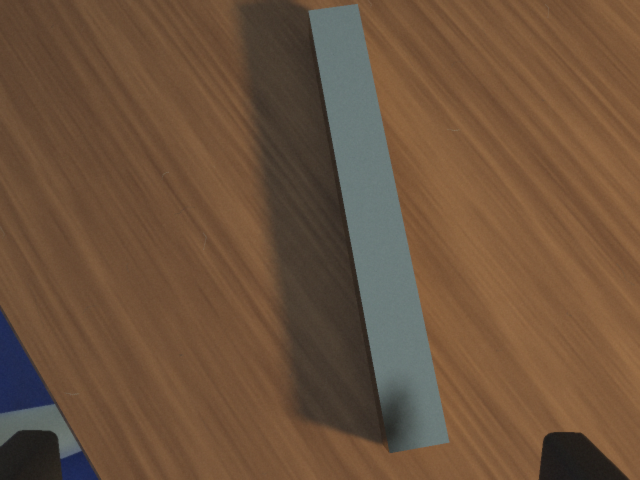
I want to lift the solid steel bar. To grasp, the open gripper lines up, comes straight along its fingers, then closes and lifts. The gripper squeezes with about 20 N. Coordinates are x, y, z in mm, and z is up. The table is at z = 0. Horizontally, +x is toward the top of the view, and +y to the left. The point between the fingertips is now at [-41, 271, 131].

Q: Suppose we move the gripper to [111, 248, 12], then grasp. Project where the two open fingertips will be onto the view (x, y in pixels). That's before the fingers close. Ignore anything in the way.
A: [249, 102] and [453, 104]

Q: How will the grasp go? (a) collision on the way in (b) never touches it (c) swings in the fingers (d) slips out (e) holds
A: c

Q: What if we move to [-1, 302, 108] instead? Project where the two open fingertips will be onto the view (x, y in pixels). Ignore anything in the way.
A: [4, 295] and [379, 298]
